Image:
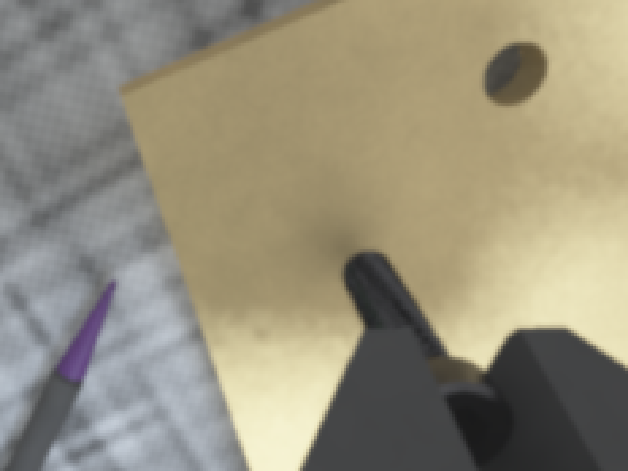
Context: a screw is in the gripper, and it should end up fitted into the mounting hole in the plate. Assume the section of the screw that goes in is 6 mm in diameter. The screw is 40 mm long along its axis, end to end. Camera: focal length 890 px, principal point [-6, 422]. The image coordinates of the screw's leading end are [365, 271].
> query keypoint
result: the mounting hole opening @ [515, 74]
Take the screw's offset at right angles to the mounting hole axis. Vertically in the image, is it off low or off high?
Low
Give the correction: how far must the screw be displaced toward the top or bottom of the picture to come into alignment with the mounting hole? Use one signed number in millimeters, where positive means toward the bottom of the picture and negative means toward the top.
-22.8 mm
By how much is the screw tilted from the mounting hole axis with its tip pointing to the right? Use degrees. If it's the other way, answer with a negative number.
+5
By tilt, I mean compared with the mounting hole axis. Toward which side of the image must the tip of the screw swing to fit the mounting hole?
Left
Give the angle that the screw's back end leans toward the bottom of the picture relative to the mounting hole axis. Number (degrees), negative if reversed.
0
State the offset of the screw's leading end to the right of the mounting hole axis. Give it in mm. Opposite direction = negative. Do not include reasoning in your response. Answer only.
-13.0
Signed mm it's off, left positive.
13.0 mm
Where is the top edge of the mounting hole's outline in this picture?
[524, 41]
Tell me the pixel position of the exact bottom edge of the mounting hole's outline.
[506, 106]
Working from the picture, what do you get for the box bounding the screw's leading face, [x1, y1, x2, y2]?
[341, 249, 390, 293]
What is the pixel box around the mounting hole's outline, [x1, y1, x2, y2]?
[482, 41, 548, 106]
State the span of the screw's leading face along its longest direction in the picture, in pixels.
51 px
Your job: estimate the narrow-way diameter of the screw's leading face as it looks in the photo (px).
43 px
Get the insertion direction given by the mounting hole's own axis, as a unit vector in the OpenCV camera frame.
[0.07, -0.50, 0.87]
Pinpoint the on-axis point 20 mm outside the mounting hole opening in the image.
[607, 107]
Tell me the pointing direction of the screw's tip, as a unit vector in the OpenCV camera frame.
[0.16, -0.49, 0.86]
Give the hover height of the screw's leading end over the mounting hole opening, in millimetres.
3.4 mm
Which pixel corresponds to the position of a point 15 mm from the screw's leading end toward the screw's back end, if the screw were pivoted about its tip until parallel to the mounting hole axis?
[405, 319]
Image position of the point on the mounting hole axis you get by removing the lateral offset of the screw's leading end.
[528, 79]
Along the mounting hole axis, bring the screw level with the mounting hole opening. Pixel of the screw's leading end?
[358, 262]
